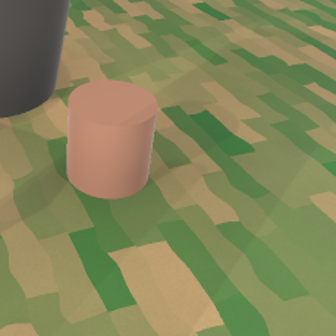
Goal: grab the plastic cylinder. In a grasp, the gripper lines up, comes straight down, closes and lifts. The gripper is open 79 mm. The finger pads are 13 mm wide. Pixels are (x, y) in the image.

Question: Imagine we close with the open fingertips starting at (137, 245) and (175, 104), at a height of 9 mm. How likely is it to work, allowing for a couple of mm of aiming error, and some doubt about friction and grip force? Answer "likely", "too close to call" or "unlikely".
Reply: unlikely
